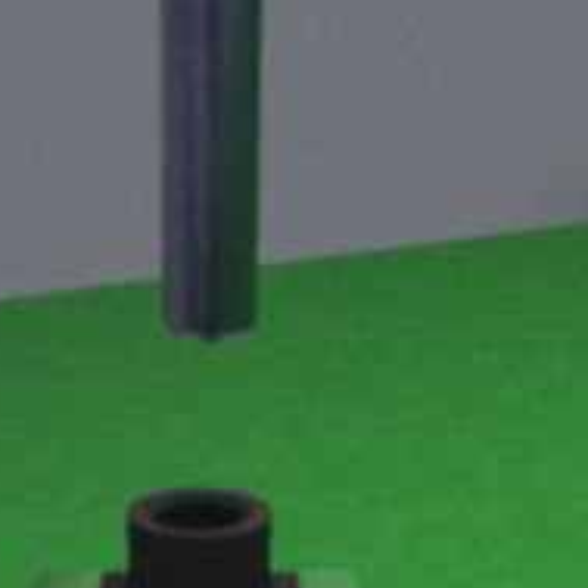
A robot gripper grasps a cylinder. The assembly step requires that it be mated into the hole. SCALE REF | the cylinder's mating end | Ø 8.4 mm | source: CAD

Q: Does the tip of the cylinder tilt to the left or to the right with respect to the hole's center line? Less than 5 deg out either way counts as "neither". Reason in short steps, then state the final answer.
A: Tip at (209, 334)
20 mm back along its center line: (210, 93)
If it were straight, that would be at (210, 93)
The difference has a component of 0.0 px to the right
At about 12.1 px/mm, that's 0.0 / 12.1 = 0.0 mm
Its tail end leans asin(0.0 / 20) = 0° that way
So: neither
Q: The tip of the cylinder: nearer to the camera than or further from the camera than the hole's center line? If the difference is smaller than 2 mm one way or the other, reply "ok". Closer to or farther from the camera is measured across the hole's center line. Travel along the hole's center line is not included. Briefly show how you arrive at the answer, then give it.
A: Tip at (209, 334), hole at (199, 510)
Gap along the axis ≈ 15.1 mm
Pushed straight in, it lands at (209, 496)
Its miss has a component of 14.2 px further from the camera
Scale that way ≈ 3.71 px/mm
Offset = 14.2 / 3.71 = 3.8 mm
So: Further
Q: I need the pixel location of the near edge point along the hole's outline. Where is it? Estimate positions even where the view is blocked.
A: (198, 527)
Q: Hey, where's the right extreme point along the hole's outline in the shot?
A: (246, 510)
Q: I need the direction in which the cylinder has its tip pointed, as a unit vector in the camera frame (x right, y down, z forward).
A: [0.00, 0.90, 0.44]
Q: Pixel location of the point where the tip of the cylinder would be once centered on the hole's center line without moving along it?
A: (199, 345)
